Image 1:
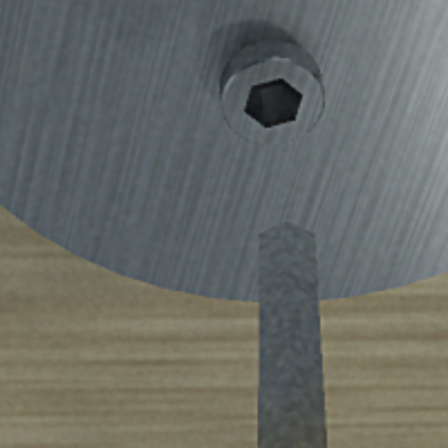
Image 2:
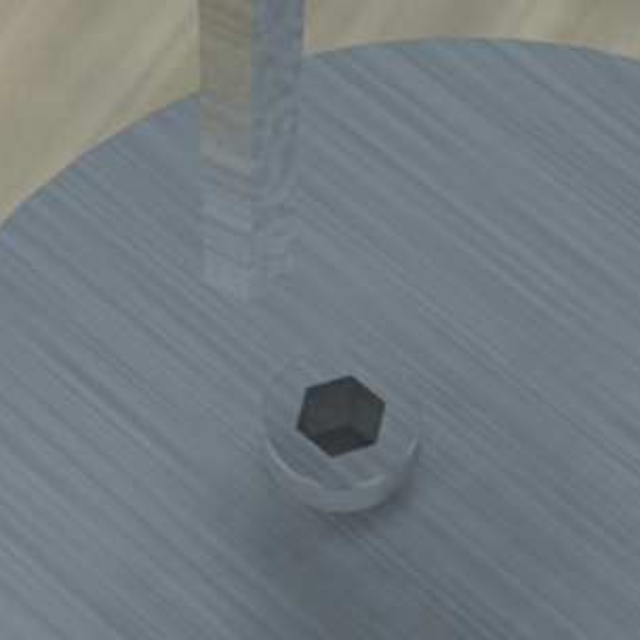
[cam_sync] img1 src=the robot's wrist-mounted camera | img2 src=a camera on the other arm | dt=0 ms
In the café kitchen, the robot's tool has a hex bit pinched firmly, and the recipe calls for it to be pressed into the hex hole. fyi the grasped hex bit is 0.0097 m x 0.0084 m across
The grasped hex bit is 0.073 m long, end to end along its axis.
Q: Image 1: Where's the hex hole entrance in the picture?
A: (273, 103)
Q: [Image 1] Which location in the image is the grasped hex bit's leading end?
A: (286, 244)
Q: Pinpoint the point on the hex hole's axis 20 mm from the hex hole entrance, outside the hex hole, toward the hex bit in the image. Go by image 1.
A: (284, 179)
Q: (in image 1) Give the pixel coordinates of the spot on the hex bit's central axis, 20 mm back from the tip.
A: (289, 340)
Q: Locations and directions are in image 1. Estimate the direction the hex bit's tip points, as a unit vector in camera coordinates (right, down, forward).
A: [0.00, -0.44, 0.90]
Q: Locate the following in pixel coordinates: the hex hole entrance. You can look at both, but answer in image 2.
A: (341, 415)
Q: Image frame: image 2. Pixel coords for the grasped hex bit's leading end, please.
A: (247, 265)
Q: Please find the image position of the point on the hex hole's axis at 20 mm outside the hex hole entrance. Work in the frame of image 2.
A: (341, 321)
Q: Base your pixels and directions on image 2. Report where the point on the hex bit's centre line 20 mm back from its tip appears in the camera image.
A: (248, 133)
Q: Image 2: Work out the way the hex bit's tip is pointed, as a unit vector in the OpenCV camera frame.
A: [-0.04, 0.43, 0.90]
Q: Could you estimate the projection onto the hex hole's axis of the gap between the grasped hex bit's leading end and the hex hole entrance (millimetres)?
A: 22.6
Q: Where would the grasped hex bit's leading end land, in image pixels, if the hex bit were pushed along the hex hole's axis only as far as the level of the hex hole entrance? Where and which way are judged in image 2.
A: (255, 377)
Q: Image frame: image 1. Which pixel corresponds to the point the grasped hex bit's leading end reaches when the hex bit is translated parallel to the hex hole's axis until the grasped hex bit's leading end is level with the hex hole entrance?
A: (273, 154)
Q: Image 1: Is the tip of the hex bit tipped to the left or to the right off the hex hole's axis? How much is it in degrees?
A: 4° right
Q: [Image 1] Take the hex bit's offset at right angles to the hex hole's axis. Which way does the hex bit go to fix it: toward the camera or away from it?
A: Toward the camera, 10.1 mm.
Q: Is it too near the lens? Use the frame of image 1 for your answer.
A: No
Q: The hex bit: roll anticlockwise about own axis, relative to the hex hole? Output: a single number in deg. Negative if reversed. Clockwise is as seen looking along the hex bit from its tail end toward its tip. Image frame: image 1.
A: +15
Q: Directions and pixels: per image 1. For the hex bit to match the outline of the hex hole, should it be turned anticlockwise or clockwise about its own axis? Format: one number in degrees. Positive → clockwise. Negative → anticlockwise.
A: +15
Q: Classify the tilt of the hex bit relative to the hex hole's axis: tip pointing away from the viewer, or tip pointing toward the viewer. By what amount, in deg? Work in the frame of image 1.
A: 1° away
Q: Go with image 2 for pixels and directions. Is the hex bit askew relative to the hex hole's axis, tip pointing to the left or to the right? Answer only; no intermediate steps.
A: left
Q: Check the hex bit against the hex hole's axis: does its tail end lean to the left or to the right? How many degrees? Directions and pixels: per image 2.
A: 3° right
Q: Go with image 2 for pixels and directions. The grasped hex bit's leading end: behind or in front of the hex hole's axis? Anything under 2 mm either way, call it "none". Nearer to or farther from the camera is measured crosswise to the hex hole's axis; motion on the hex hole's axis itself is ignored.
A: behind
